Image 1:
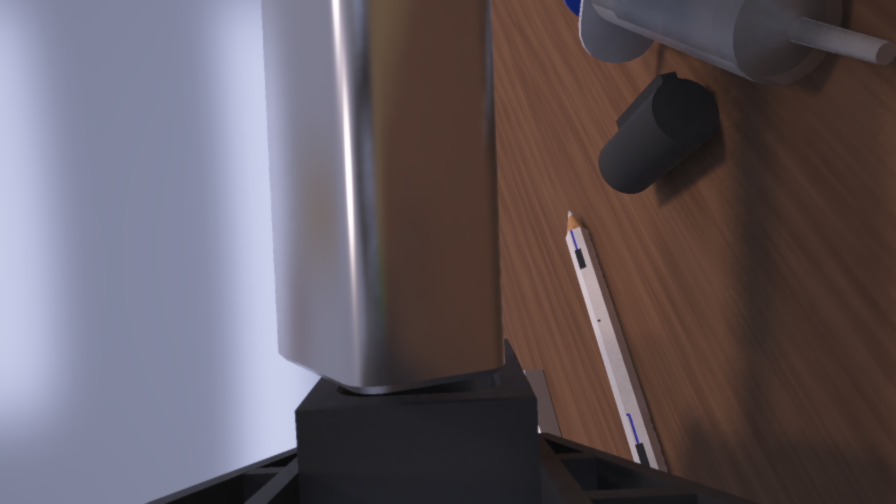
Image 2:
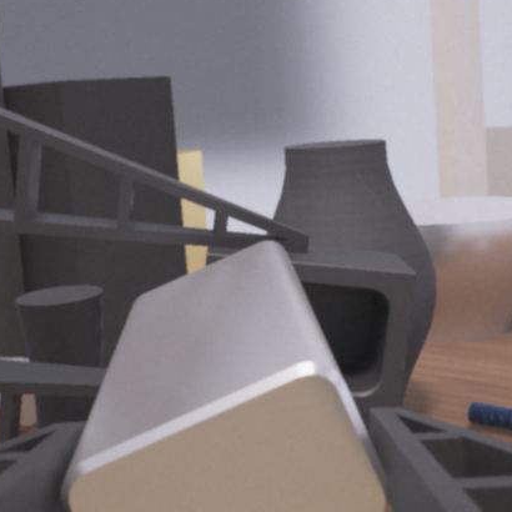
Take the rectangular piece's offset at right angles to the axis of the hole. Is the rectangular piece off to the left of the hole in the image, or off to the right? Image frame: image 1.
It's off to the left.

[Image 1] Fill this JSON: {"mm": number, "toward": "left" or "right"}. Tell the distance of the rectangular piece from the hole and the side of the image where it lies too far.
{"mm": 6.7, "toward": "left"}

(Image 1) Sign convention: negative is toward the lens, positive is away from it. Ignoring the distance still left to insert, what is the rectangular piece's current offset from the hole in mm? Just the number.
-20.2

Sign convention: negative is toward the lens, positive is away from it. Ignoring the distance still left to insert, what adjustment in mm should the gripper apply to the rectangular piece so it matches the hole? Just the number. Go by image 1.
20.2
